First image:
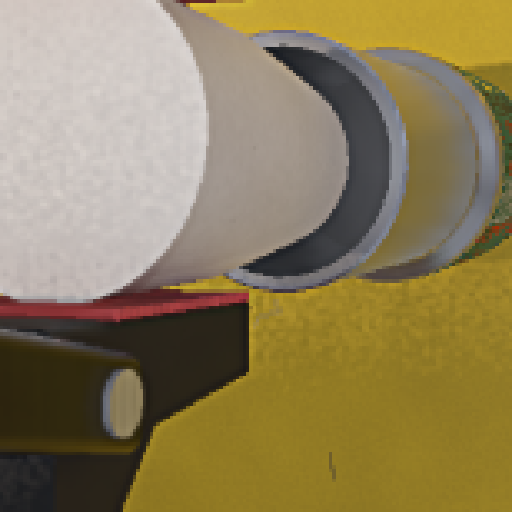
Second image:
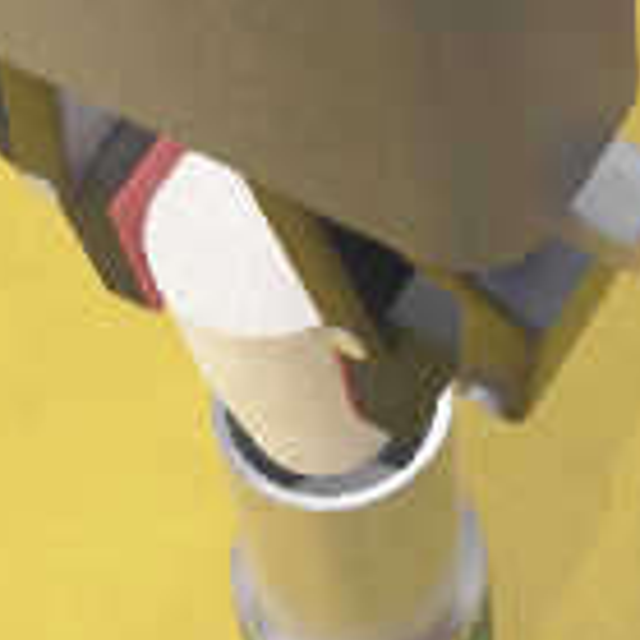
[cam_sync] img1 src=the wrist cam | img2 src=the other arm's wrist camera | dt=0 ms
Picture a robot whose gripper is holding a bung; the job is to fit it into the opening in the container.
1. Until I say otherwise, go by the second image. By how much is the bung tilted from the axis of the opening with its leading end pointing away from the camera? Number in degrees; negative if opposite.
1
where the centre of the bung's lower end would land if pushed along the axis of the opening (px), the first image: (269, 161)
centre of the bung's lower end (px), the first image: (267, 161)
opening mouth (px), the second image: (331, 399)
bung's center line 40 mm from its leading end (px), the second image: (274, 241)
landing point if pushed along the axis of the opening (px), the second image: (326, 406)
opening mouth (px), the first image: (279, 161)
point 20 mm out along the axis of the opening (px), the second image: (318, 318)
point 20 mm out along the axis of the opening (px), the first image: (211, 159)
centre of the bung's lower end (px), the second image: (325, 403)
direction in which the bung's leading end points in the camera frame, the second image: [0.08, 0.49, 0.87]
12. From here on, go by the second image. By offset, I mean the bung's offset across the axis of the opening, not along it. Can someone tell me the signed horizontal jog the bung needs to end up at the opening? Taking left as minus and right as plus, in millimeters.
+1 mm
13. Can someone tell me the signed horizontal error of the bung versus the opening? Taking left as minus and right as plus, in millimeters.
-1 mm
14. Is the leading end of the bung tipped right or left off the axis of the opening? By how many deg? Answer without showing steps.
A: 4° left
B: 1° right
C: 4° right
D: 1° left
C
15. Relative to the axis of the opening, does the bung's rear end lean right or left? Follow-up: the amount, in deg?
left, 4°
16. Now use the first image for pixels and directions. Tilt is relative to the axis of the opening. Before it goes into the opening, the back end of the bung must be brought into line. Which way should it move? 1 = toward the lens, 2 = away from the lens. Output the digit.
1
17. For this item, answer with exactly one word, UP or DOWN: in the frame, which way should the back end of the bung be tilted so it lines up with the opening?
DOWN
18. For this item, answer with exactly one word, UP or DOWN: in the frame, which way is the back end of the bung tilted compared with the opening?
UP
